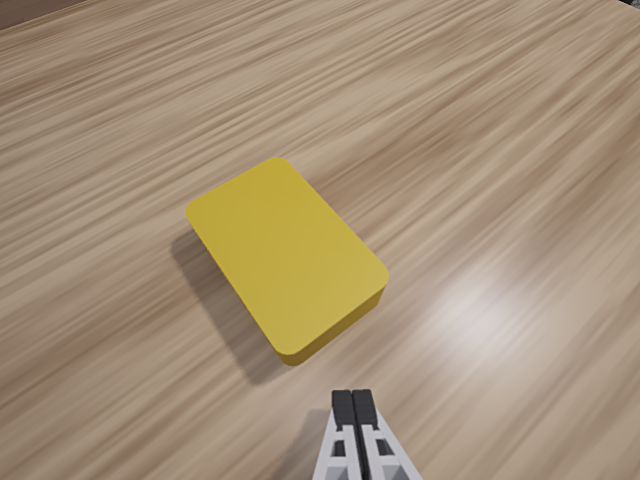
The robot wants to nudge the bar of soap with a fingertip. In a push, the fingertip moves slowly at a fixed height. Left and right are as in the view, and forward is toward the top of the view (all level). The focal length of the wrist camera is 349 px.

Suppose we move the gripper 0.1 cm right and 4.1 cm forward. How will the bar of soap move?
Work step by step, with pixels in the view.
The push goes from (351, 404) to (350, 289).
In the view, it goes mostly up.
The center of mass is at (284, 253).
The push's line passes right of the center of mass.
Pushing up, right of the center of mass, turns it counterclockwise.
Answer: It slides, and turns counterclockwise by about 15° (seen from above).

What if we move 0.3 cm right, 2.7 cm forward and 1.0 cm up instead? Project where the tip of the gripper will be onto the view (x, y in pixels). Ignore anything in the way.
(358, 315)
